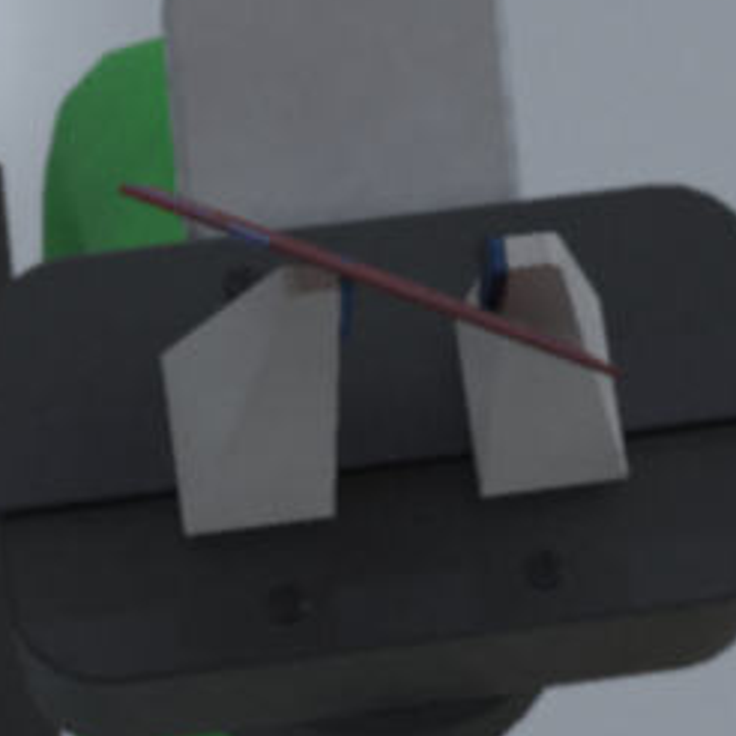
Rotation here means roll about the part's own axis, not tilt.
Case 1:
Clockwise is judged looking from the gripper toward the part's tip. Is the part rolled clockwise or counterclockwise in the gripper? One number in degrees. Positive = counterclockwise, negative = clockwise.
28
